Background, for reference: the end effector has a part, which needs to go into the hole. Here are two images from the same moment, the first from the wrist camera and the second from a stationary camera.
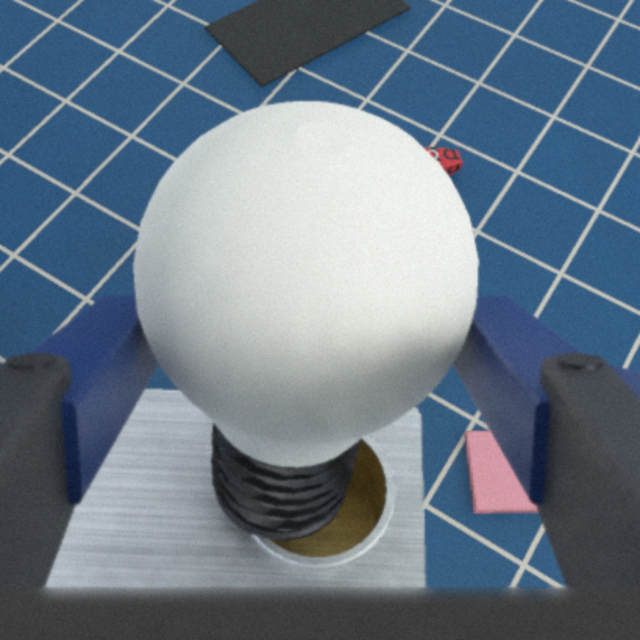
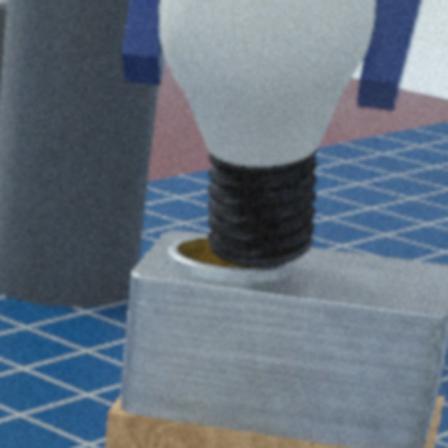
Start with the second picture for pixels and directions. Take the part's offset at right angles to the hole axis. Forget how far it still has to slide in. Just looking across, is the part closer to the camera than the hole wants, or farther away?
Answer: closer
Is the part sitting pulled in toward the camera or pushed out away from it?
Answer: Pulled in toward the camera, 1 mm.
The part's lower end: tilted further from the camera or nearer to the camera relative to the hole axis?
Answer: Further
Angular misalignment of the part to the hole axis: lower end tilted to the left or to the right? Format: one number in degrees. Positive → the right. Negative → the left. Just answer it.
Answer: 6
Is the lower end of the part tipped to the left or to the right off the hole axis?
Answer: Right
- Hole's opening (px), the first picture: x=316, y=486
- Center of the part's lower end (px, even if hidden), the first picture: x=279, y=481
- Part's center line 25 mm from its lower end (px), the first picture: x=289, y=402
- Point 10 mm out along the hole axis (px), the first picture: x=317, y=468
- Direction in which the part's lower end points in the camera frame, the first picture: [-0.09, 0.66, 0.74]
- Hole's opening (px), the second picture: x=230, y=252
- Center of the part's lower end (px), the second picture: x=260, y=244
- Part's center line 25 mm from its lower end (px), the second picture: x=262, y=146
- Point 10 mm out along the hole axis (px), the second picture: x=235, y=211
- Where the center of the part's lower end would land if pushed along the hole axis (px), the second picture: x=259, y=255
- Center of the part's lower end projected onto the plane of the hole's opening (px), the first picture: x=279, y=485
